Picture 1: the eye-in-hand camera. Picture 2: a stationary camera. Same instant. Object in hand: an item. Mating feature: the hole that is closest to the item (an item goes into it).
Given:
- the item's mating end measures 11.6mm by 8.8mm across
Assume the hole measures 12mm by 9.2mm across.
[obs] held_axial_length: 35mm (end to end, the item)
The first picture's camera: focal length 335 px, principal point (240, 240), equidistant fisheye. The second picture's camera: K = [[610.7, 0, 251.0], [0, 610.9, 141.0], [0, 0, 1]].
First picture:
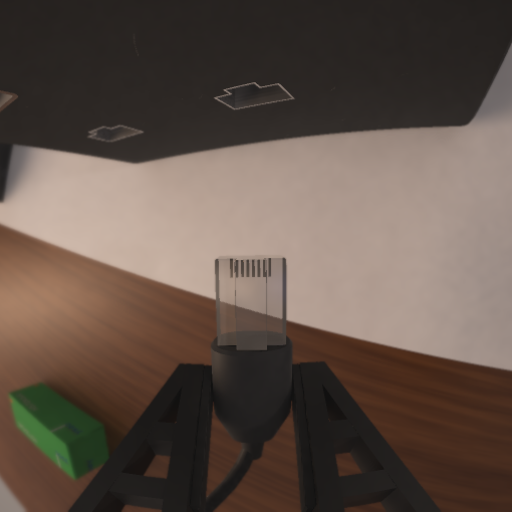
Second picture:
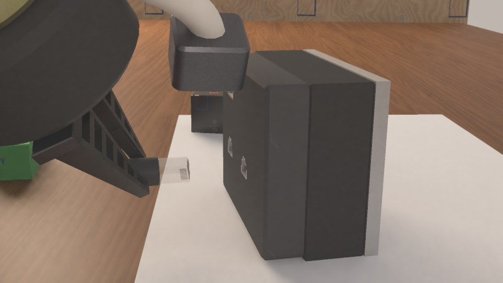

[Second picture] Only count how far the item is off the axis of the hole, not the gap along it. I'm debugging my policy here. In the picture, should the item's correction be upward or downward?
Downward
